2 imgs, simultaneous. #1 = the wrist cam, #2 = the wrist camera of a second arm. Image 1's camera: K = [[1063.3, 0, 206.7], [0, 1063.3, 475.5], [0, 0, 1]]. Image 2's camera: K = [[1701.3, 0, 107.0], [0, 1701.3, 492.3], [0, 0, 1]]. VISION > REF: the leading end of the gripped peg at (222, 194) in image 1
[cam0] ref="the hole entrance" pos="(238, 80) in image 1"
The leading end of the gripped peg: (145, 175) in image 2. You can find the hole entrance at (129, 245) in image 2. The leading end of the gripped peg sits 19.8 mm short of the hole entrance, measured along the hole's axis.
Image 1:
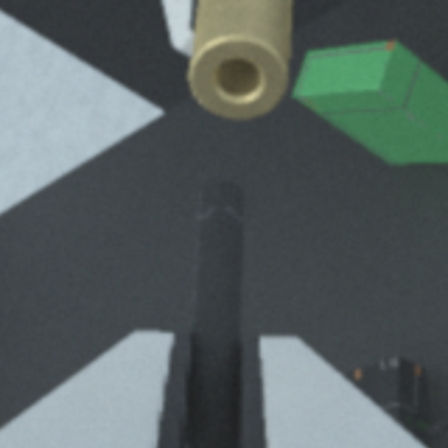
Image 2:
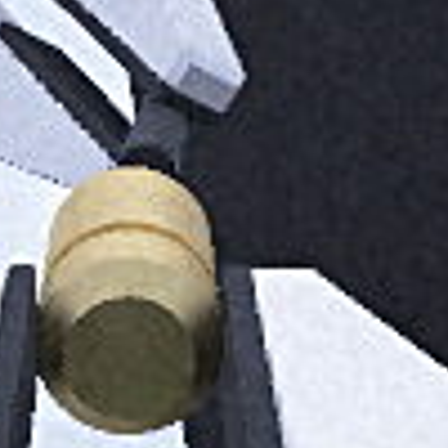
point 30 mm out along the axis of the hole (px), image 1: (222, 249)
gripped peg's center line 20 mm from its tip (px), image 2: (157, 137)
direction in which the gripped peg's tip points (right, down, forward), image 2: [-0.08, 0.36, -0.93]
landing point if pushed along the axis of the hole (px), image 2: (146, 245)
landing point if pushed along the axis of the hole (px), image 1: (232, 87)

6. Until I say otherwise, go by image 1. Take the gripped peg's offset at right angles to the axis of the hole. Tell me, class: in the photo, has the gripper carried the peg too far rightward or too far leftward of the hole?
It has carried it too far leftward.

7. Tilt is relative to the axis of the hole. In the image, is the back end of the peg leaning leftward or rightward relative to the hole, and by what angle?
Rightward, 2°

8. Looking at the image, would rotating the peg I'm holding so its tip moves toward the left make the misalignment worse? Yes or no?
Yes

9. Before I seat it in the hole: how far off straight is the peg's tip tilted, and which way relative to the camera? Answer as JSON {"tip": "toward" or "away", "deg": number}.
{"tip": "toward", "deg": 6}

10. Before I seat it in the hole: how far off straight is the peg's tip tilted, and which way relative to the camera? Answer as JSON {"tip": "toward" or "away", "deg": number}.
{"tip": "toward", "deg": 6}

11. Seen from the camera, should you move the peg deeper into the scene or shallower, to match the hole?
Shallower

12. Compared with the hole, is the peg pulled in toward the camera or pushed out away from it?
Pushed out
